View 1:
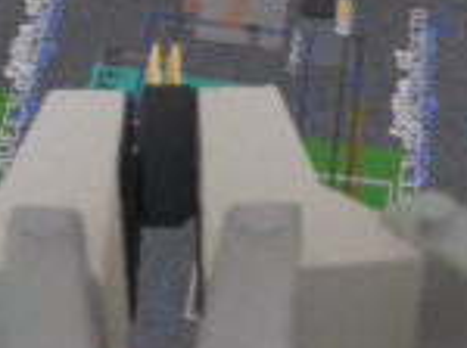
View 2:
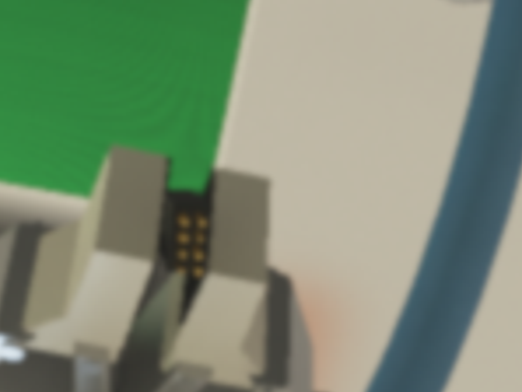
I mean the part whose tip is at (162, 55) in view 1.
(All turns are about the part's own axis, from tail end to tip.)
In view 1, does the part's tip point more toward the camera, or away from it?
Away
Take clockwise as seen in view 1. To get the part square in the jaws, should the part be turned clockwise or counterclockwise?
Counterclockwise
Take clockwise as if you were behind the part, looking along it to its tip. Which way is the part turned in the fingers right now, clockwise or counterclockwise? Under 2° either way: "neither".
Clockwise
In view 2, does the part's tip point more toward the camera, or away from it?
Toward
